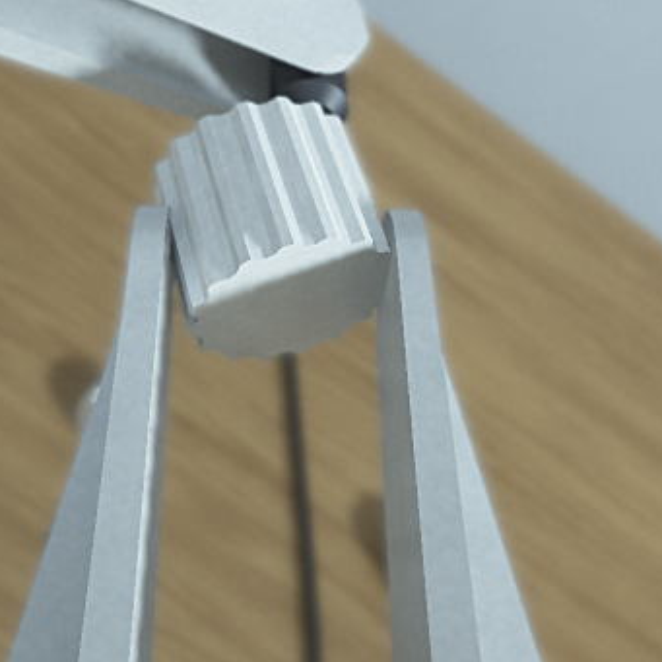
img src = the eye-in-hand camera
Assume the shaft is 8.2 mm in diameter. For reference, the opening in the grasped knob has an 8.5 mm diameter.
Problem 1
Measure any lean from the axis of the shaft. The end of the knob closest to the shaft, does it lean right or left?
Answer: It leans left.

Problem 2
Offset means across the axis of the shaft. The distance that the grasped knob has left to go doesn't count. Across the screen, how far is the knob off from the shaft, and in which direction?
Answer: 6 mm to the left

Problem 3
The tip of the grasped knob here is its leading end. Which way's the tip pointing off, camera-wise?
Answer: Toward the camera.
